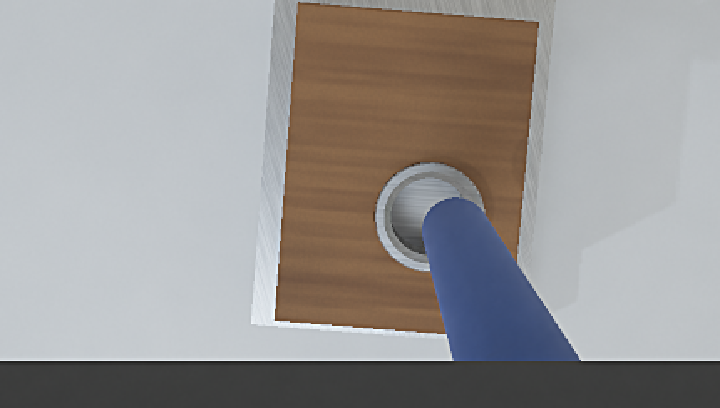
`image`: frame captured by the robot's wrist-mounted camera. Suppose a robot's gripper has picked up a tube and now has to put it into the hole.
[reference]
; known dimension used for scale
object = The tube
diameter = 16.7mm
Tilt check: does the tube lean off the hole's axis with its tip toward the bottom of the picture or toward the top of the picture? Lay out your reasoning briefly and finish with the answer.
Tip at (455, 230)
50 mm back along its center line: (475, 277)
If it were straight, that would be at (476, 263)
The difference has a component of 13.4 px toward the bottom of the picture
At about 5.01 px/mm, that's 13.4 / 5.01 = 2.7 mm
Its rear end leans asin(2.7 / 50) = 3° that way, so its tip points toward the top of the picture
Answer: up

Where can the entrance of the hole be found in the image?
(429, 217)

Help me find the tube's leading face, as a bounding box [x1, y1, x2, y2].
[421, 197, 488, 263]

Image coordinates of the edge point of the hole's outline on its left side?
(390, 217)

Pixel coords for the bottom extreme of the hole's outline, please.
(429, 256)

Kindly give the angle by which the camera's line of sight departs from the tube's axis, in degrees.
12

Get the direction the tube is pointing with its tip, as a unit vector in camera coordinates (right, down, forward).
[0.00, -0.13, 0.99]

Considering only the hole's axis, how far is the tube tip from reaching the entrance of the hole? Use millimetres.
Unclear when looking along the axis: probably 10 to 37 mm. A side view would help.

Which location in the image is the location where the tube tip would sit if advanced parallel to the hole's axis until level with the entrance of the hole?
(449, 220)

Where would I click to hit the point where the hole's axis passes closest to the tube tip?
(434, 227)

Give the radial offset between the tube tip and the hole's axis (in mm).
5.2
